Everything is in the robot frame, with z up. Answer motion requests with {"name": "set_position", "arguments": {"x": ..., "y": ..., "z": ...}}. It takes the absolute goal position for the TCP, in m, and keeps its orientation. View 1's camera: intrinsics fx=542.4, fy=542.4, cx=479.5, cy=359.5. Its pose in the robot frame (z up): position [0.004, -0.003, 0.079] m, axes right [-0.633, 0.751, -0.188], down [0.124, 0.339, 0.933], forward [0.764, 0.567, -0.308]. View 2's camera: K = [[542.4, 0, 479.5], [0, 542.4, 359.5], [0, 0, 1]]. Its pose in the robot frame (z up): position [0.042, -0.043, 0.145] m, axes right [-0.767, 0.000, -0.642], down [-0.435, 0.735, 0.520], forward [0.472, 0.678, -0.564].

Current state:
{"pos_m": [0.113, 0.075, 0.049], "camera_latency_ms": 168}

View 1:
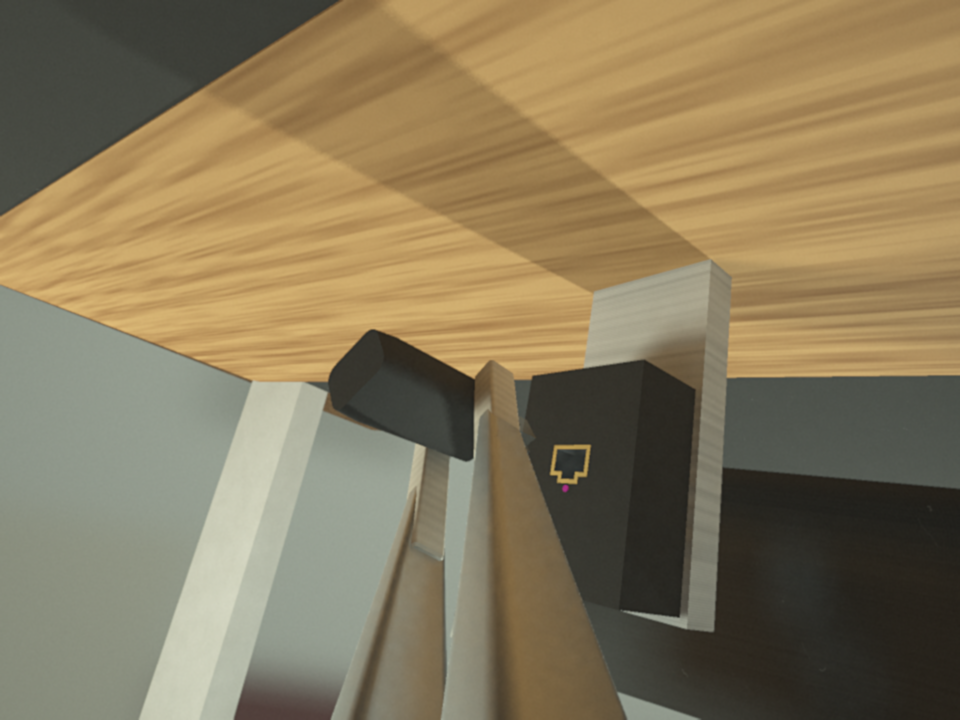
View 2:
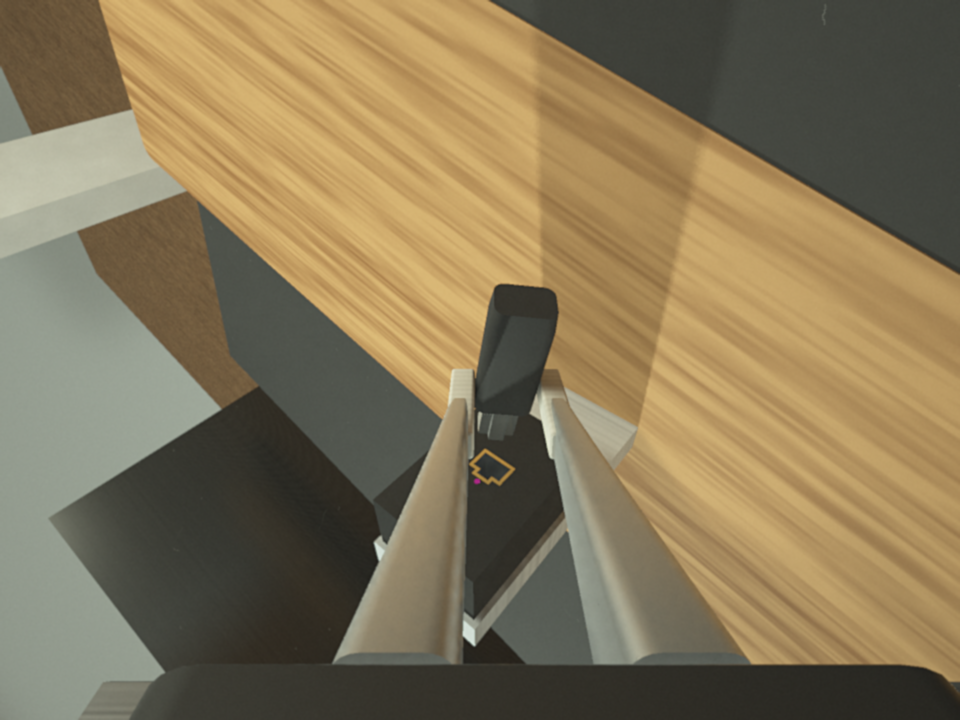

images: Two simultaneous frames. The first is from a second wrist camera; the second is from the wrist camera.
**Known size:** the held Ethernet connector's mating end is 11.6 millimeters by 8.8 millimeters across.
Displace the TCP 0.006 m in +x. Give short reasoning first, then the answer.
Now at [0.113, 0.075, 0.049]
Move by [0.006, 0.000, 0.000]
x: 0.113 + 0.006 = 0.119
y: 0.075 + 0.000 = 0.075
z: 0.049 + 0.000 = 0.049
Answer: {"name": "set_position", "arguments": {"x": 0.119, "y": 0.075, "z": 0.049}}
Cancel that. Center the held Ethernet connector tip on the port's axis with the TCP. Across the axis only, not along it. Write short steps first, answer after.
Now at [0.113, 0.075, 0.049]
Move by [0.001, 0.000, 0.000]
x: 0.113 + 0.001 = 0.114
y: 0.075 + 0.000 = 0.075
z: 0.049 + 0.000 = 0.049
Answer: {"name": "set_position", "arguments": {"x": 0.114, "y": 0.075, "z": 0.049}}
